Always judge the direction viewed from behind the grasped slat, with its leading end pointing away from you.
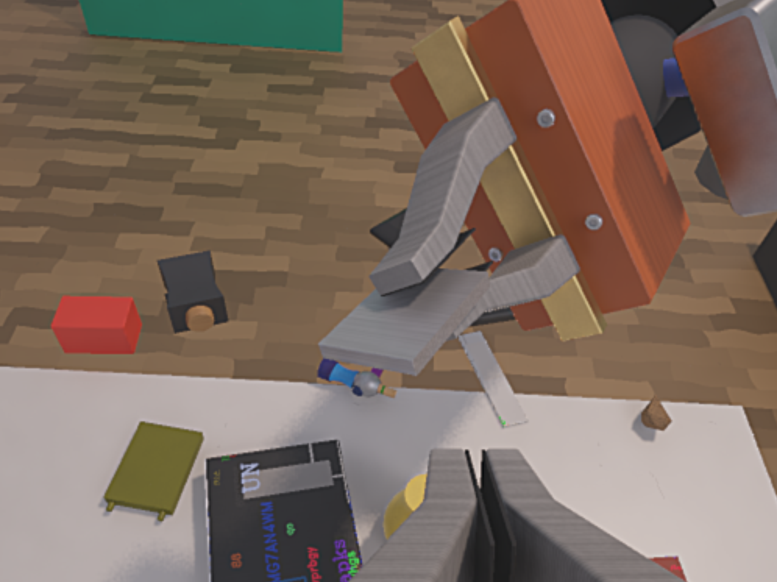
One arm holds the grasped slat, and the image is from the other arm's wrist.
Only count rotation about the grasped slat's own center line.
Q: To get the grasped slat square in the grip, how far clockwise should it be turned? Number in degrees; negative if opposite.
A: 21.3
